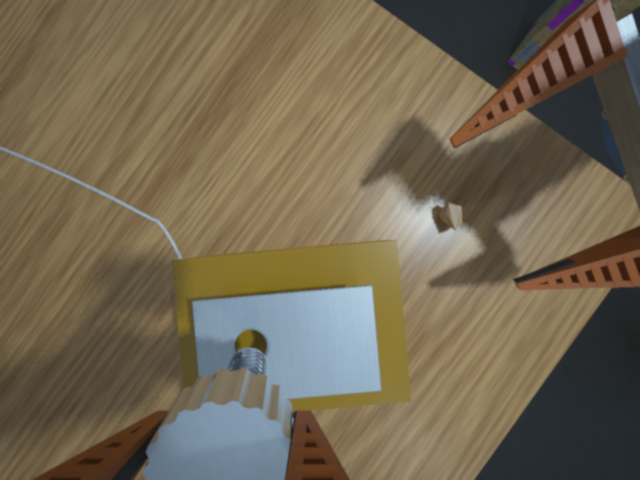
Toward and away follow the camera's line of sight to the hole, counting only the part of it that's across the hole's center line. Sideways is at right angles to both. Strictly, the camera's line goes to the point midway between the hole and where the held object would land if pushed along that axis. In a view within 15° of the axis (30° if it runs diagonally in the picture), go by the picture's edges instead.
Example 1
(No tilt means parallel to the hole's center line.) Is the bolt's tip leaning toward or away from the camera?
It's leaning toward the camera.
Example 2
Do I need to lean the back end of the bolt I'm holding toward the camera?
Yes.
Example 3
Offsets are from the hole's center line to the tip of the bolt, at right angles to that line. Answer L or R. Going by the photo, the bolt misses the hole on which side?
R
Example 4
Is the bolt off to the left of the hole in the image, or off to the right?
It's off to the right.
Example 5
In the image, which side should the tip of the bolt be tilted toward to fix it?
Right
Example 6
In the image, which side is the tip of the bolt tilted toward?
Left
